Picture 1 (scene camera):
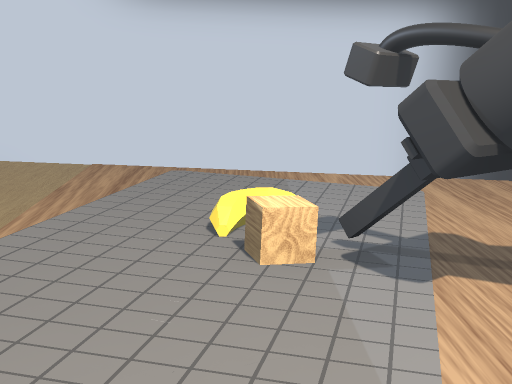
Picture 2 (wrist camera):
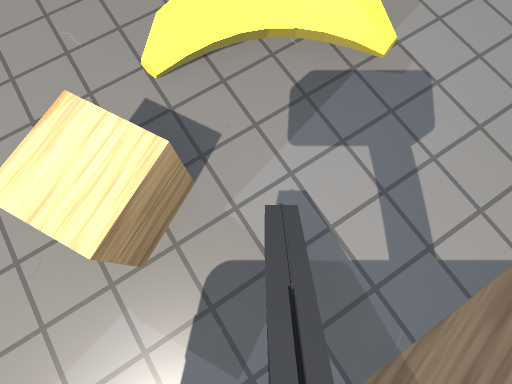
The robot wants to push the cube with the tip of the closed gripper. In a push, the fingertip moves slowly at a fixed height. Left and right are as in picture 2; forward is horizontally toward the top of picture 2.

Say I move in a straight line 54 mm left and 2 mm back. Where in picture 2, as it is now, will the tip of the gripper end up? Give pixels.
(128, 227)

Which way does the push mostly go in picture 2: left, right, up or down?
left

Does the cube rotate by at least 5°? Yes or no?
Yes
